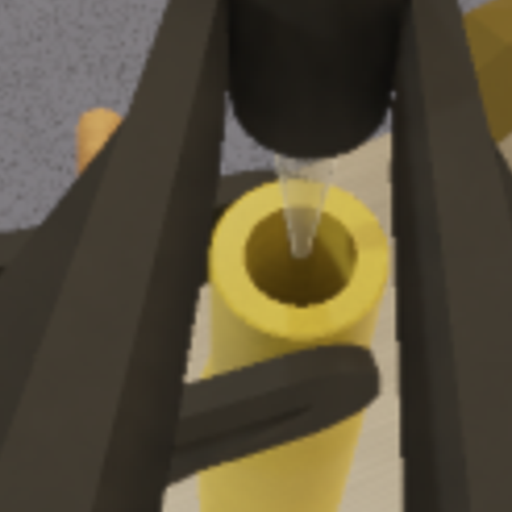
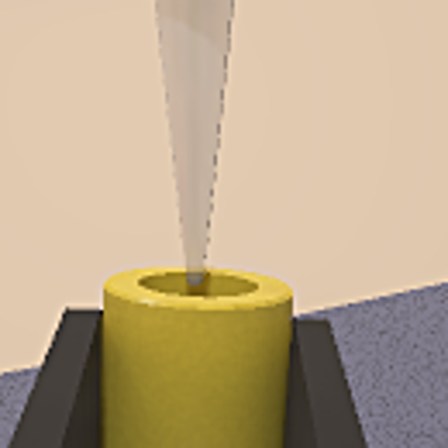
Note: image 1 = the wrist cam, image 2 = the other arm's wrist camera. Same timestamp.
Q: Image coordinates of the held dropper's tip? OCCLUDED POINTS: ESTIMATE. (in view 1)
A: [300, 251]
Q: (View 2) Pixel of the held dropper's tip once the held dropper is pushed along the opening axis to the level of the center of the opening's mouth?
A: [194, 283]
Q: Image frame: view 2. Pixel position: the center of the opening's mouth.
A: [198, 284]
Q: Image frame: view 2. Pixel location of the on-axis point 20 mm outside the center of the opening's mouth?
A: [207, 83]
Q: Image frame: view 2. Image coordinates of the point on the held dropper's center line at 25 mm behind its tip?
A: [194, 29]
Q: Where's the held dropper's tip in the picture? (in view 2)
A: [194, 281]
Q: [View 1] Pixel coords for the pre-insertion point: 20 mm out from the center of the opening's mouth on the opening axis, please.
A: [311, 166]
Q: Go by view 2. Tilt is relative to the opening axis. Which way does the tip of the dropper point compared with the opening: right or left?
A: Right
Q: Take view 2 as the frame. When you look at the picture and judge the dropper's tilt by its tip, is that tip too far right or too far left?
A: The tip is too far right.
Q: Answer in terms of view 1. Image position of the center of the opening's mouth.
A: [300, 255]
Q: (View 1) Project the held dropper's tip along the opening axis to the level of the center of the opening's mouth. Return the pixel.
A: [300, 252]
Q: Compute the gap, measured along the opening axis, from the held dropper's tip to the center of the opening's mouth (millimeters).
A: 0.2 mm
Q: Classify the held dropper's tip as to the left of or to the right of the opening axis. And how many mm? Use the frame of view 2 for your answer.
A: Left, 0.4 mm
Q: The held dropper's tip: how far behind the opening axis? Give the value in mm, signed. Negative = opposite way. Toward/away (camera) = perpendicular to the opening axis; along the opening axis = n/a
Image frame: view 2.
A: 0.1
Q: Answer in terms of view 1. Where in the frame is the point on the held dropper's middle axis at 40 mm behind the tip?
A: [313, 33]
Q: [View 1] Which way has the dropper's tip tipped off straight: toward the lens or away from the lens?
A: Toward the lens, by 2°.
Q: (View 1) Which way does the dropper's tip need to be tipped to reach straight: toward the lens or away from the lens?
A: Away from the lens, by 2°.
